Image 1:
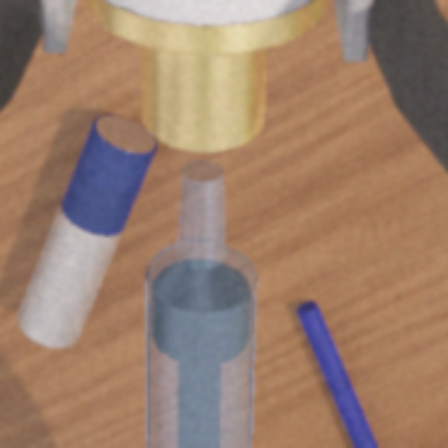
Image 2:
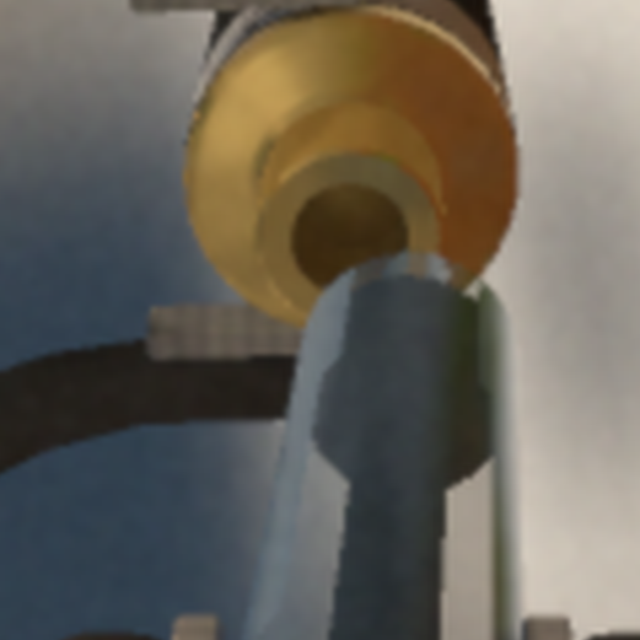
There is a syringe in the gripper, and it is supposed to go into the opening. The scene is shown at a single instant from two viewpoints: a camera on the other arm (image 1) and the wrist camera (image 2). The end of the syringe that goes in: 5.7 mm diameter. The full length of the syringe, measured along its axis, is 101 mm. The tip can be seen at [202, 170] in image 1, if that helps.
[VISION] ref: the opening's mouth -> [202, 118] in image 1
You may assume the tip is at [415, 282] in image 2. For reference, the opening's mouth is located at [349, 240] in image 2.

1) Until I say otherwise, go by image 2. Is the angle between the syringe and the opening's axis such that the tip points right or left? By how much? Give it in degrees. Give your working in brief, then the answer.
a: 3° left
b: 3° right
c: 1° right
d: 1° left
Tip at [415, 282]
50 mm back along its center line: [387, 602]
If it were straight, that would be at [433, 603]
The difference has a component of 46.0 px left
At about 20.26 px/mm, that's 46.0 / 20.26 = 2.3 mm
Its back end leans asin(2.3 / 50) = 3° that way, so its tip points right
Answer: b
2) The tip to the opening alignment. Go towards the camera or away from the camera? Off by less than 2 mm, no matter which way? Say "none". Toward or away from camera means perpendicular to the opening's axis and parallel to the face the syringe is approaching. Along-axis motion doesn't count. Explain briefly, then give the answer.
Image 2: tip at [415, 282], opening at [349, 240]
Image 1: tip at [202, 170], opening at [202, 118]
Let g be the gap along the axis, d the offset away from image 2's camera, and s the offset to the right in image 2
s ≈ 4.4 mm
In image 2 it looks 2.7 mm out along the axis: 0.3 g + 0.95 d - 0.04 s = 2.7
In image 1 it looks 5.9 mm out along the axis: 0.84 g - 0.55 s = 5.9
Solving: g = 9.9 mm, d = -0.1 mm
Answer: none
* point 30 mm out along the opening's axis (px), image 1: [199, 334]
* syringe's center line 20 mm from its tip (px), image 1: [200, 313]
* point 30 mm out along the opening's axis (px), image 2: [347, 392]
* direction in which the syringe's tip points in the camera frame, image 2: [0.11, -0.38, 0.92]
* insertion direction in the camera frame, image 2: [0.06, -0.38, 0.92]
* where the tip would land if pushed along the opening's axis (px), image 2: [413, 237]
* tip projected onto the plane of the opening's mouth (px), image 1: [204, 96]
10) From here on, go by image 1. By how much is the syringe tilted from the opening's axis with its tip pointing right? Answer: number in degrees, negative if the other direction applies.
0
